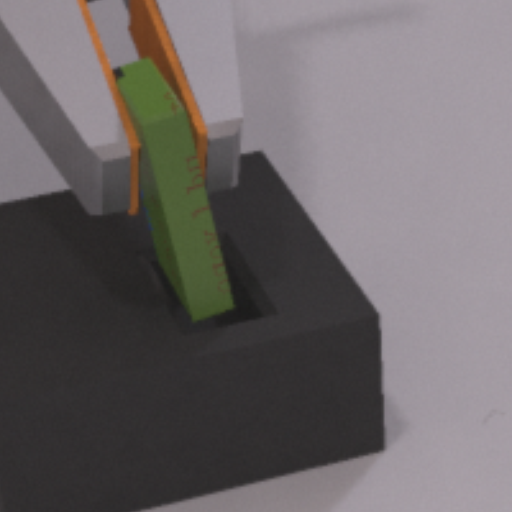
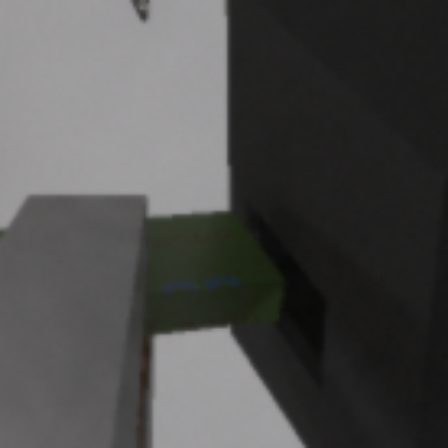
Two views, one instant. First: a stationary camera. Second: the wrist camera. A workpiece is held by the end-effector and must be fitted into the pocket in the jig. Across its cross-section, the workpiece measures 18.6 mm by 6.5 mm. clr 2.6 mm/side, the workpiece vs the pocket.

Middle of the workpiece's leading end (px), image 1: [196, 287]
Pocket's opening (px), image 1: [205, 281]
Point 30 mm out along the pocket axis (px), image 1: [189, 105]
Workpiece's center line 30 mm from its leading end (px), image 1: [152, 117]
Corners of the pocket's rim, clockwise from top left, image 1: [148, 252], [219, 237], [265, 310], [190, 327]
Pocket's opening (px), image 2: [281, 290]
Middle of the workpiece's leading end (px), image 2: [258, 263]
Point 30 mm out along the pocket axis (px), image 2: [67, 341]
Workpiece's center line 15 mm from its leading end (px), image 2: [154, 273]
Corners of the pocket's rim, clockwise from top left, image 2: [248, 211], [320, 303], [317, 374], [248, 279]
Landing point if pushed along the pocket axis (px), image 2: [270, 260]
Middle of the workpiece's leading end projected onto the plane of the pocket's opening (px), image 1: [197, 297]
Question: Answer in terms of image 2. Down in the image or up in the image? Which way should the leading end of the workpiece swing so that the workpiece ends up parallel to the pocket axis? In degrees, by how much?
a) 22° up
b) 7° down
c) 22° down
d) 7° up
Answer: d
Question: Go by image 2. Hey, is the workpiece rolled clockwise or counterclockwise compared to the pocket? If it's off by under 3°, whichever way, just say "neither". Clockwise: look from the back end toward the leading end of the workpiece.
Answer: neither
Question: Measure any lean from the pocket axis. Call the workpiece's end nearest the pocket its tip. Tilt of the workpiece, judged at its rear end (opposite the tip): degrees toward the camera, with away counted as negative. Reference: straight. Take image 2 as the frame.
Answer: 4°
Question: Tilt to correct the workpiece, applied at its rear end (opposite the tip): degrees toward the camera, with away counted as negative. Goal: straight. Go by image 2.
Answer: -4°
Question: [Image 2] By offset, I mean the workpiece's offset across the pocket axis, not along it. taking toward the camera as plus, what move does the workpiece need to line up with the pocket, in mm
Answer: +1.7 mm
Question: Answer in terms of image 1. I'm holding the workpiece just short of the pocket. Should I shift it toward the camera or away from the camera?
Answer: I should shift it away from the camera.
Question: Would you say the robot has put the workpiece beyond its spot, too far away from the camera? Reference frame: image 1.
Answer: No
